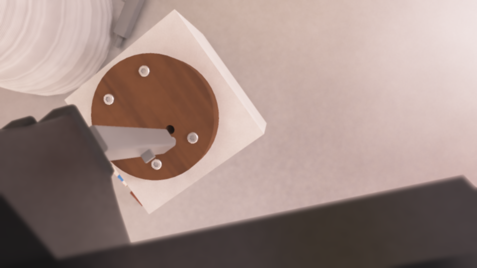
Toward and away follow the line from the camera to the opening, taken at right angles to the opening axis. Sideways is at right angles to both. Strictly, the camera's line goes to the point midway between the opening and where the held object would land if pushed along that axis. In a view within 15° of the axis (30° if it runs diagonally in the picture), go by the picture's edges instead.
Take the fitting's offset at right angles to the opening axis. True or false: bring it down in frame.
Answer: False

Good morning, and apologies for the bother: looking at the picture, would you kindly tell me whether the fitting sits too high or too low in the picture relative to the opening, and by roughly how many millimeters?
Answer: Too low, by 5 mm

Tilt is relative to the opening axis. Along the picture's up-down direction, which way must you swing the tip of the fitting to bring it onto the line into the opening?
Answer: Upward
